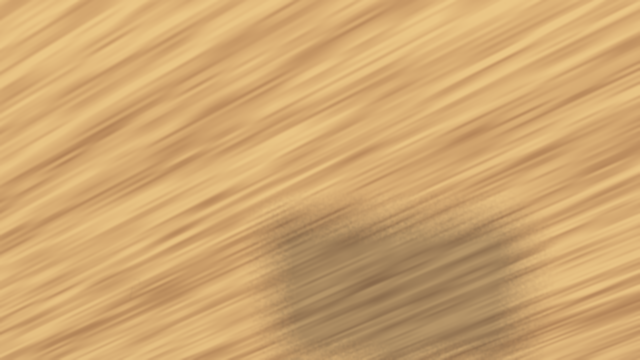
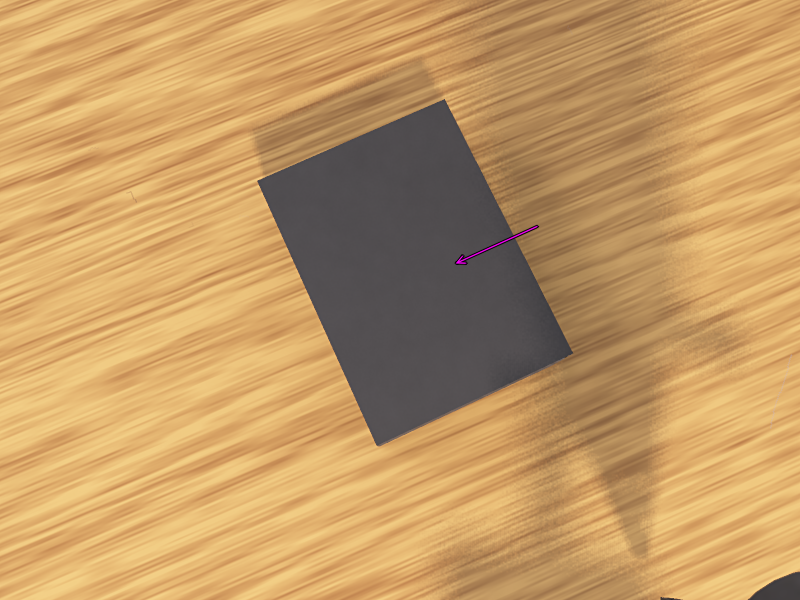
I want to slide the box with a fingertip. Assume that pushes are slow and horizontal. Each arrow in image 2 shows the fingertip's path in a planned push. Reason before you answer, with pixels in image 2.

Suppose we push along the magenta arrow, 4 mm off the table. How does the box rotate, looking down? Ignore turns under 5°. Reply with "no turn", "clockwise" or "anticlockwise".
Center of mass: [411, 277]
Path: [537, 226] to [456, 262]
Looking along the push, its line passes 1 mm right of the center of mass.
That leaves almost no lever to turn it.
Answer: no turn
